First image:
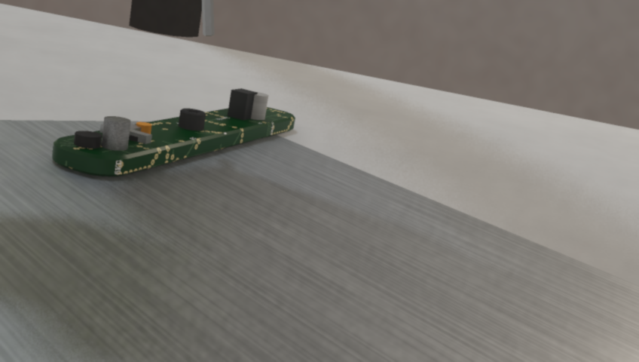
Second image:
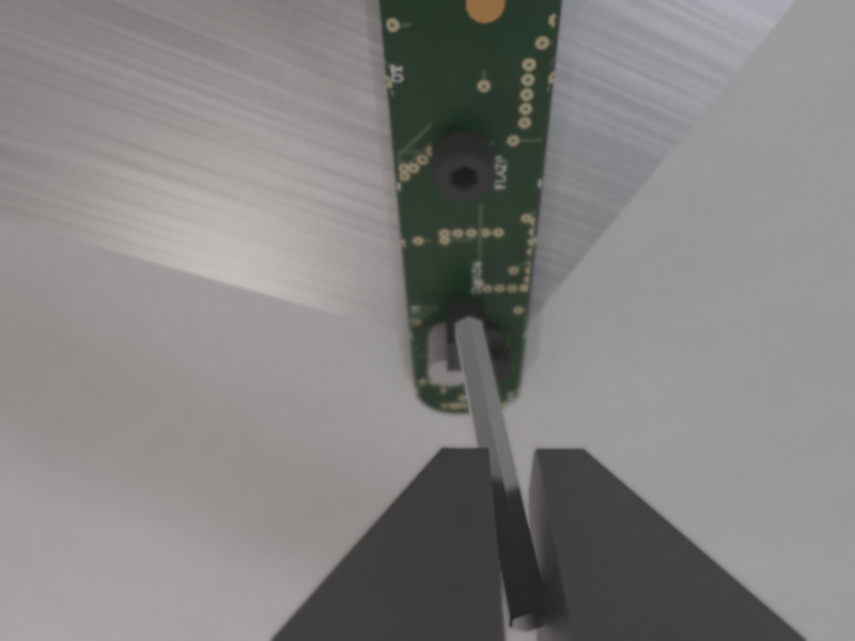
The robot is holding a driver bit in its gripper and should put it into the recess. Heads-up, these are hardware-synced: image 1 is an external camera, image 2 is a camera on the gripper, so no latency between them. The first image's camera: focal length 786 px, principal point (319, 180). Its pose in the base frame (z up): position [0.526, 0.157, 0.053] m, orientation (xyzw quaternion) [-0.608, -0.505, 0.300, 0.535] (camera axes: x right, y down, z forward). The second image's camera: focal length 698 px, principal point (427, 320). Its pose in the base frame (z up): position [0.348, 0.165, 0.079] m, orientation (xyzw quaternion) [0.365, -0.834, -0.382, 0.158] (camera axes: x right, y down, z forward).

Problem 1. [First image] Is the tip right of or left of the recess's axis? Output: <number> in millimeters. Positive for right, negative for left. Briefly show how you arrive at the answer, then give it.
Tip at (208, 35), recess at (193, 110)
Gap along the axis ≈ 21.6 mm
Pushed straight in, it lands at (198, 110)
Its miss has a component of 4.7 px right
Scale that way ≈ 3.54 px/mm
Offset = 4.7 / 3.54 = 1.3 mm
Answer: 1.3
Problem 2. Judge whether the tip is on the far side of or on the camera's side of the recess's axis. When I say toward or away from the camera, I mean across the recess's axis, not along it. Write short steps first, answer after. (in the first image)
The first image: tip at (208, 35), recess at (193, 110)
The second image: tip at (468, 326), recess at (464, 179)
Let g be the gap along the axis, d the offset away from the first image's camera, and s the offset to the right in the first image
s ≈ 1.3 mm
In the first image it looks 21.6 mm out along the axis: 0.98 g + 0.19 d = 21.6
In the second image it looks 15.2 mm out along the axis: 0.61 g + 0.7 d + 0.38 s = 15.2
Solving: g = 21.6 mm, d = 2.2 mm
Answer: far side
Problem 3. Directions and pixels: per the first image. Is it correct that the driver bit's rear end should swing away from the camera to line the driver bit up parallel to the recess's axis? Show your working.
If it were straight, the driver bit would be seen about 85° from end-on
It's seen about 81° from end-on
Its rear end leans 85 - 81 = 4° towards the camera, so its tip points away from the camera
Answer: yes
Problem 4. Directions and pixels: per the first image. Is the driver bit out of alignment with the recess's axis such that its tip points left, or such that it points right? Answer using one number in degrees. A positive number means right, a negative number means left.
10
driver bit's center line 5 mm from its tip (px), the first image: (208, 17)
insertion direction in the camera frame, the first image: [-0.18, 0.95, 0.25]
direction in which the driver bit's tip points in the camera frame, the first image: [-0.02, 0.94, 0.34]
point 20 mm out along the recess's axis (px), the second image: (467, 298)
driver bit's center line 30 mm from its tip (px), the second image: (523, 595)
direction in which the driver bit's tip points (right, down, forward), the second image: [-0.09, -0.64, 0.76]
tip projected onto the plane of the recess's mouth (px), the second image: (464, 196)
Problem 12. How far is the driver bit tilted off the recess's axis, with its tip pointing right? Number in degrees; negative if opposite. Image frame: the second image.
-7
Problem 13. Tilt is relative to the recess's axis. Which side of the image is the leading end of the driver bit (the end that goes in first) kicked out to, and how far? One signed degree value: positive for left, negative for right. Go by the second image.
7°
